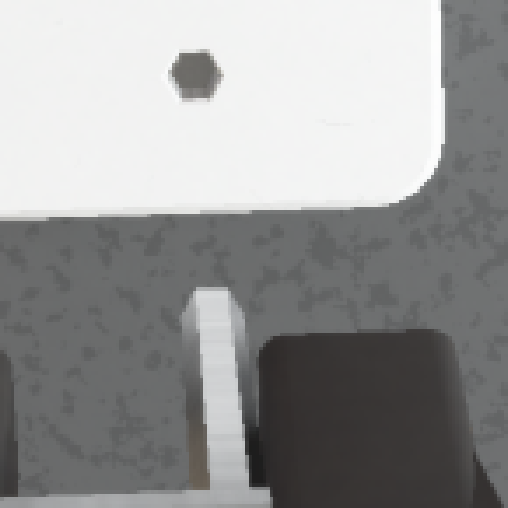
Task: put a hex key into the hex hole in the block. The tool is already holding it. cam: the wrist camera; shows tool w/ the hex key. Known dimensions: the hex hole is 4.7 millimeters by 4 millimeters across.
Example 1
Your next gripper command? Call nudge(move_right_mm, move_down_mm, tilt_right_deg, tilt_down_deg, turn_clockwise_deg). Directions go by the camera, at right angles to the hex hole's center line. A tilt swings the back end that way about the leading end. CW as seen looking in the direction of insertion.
nudge(-0.2, 0.1, 0, 0, 0)
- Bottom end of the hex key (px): (212, 314)
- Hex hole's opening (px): (193, 76)
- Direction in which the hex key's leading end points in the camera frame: [-0.02, -0.09, 1.00]
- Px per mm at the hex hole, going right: 11.9
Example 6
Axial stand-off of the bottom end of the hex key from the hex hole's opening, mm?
Hard to tell when looking along the axis: roughly 54 to 78 mm. A look from the side would help.
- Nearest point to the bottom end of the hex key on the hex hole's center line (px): (208, 316)
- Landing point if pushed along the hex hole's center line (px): (195, 74)
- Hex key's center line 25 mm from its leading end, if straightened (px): (222, 470)
